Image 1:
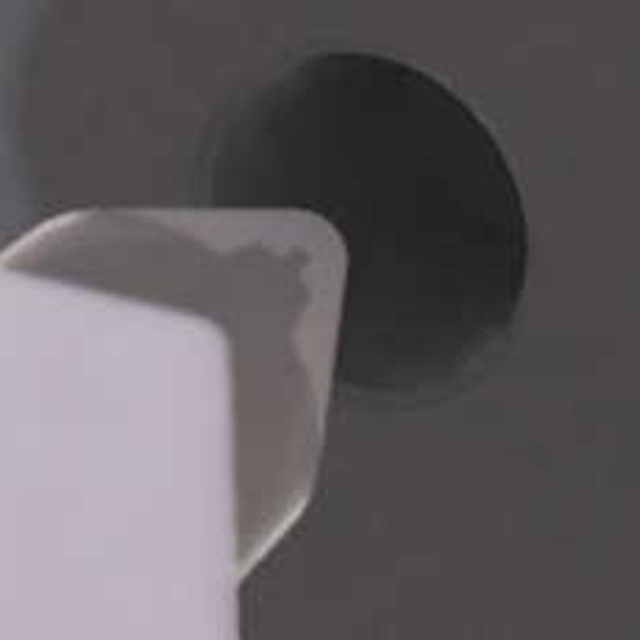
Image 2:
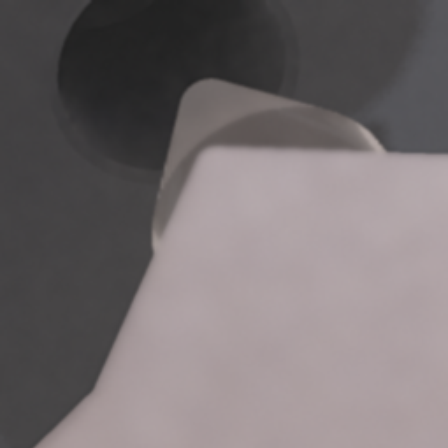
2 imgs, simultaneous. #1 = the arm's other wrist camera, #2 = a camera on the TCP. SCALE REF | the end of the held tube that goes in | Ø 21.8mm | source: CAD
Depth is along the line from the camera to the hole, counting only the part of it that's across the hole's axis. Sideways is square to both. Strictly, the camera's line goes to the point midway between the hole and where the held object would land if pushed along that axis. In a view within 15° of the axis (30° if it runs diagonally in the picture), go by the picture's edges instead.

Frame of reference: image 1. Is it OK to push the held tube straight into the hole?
Not yet. Swing the held tube's tail end 3° up in the image, pivoting on its tip. Move the held tube 1.0 mm down in the image. Then guide it straight in.
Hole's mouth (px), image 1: [355, 235]
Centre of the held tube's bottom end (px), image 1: [306, 252]
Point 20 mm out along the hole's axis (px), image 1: [195, 355]
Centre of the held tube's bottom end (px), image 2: [209, 105]
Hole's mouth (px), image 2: [180, 78]
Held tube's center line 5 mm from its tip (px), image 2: [225, 132]
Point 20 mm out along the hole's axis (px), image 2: [257, 195]
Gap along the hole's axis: 5.1 mm
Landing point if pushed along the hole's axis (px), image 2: [190, 77]
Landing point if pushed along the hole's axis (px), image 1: [344, 224]
